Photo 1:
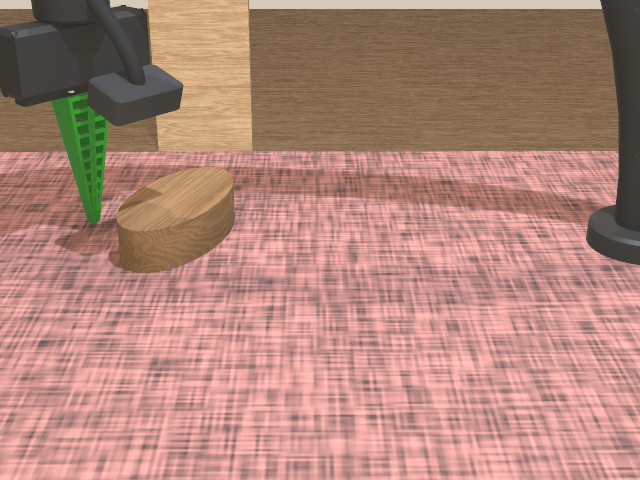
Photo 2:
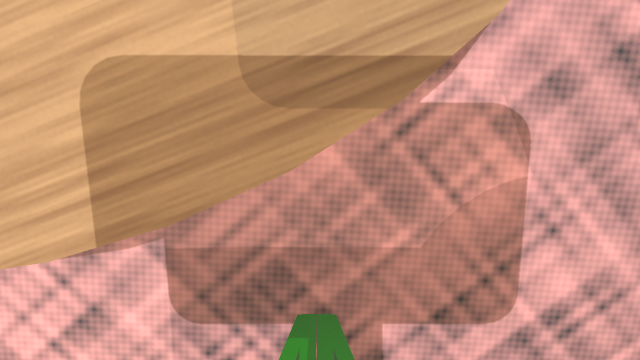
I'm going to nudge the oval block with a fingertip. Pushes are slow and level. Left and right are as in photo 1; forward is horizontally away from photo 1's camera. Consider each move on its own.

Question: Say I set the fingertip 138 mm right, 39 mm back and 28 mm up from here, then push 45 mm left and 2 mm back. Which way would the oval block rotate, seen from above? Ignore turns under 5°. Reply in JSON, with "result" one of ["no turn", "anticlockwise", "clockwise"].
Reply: {"result": "clockwise"}

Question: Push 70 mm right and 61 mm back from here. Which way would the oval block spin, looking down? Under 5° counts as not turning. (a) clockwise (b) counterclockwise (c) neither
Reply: b

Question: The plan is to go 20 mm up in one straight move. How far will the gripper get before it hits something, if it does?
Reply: All the way

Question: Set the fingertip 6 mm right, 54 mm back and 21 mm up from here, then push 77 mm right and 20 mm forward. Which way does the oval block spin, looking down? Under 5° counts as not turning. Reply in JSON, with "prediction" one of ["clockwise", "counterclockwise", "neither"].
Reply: {"prediction": "counterclockwise"}

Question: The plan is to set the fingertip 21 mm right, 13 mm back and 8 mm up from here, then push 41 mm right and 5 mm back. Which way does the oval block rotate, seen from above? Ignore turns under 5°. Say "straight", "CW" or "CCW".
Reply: straight

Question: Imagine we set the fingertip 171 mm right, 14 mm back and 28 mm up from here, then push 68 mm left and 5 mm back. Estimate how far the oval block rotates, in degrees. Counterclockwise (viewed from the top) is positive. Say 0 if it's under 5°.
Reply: 0

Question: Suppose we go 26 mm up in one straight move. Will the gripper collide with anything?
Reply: No
